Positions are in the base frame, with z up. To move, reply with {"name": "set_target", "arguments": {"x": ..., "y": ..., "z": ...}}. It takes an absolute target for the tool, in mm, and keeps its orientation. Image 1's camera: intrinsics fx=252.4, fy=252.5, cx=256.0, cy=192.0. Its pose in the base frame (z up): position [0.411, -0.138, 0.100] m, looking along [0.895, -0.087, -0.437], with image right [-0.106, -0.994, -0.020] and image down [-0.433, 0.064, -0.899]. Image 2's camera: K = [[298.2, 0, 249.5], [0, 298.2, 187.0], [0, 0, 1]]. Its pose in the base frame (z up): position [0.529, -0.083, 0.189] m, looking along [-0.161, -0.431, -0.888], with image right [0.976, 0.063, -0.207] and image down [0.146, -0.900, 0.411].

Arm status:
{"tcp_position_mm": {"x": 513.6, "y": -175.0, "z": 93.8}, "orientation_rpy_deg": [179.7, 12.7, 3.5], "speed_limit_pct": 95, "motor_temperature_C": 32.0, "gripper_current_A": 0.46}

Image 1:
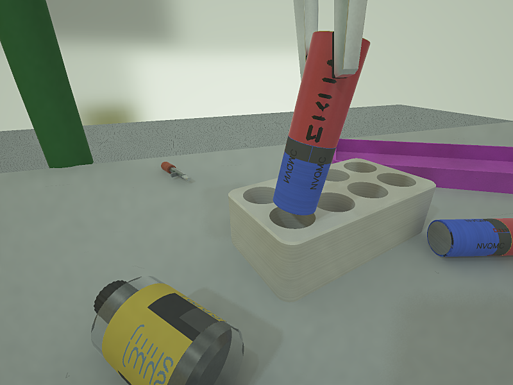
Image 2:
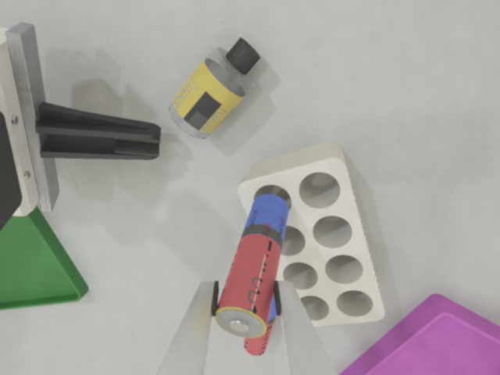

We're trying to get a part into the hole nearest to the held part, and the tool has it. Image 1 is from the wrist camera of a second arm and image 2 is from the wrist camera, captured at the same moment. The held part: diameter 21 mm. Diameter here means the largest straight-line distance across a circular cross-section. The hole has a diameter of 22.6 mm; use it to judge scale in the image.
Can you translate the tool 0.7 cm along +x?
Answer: {"name": "set_target", "arguments": {"x": 520.6, "y": -175.0, "z": 93.8}}
